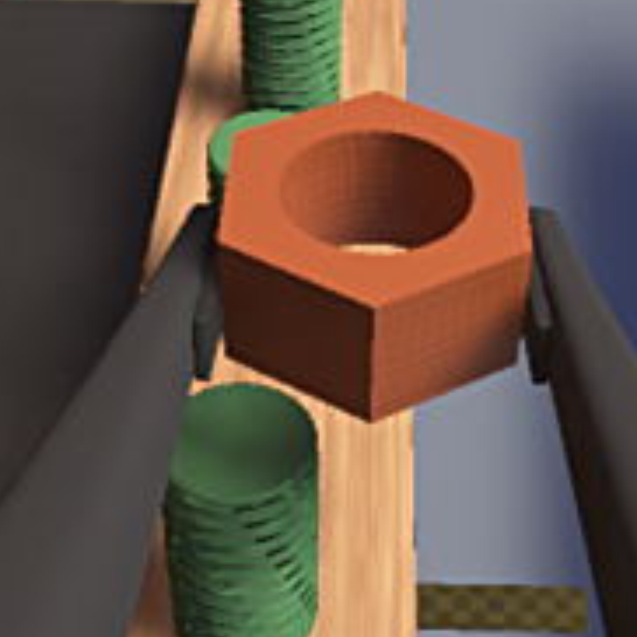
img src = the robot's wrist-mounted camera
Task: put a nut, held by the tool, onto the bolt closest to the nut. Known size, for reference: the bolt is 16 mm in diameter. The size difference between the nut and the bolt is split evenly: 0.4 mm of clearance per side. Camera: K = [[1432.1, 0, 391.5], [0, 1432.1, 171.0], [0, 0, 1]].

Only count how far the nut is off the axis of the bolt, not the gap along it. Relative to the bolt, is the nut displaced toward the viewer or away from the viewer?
Away from the viewer
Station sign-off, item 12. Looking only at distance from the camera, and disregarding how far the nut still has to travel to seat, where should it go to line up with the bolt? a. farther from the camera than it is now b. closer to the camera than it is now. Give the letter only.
b
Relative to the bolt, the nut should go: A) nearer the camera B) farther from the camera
A
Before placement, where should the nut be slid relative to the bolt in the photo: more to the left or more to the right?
It should be slid more to the left.
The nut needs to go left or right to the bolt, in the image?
Left
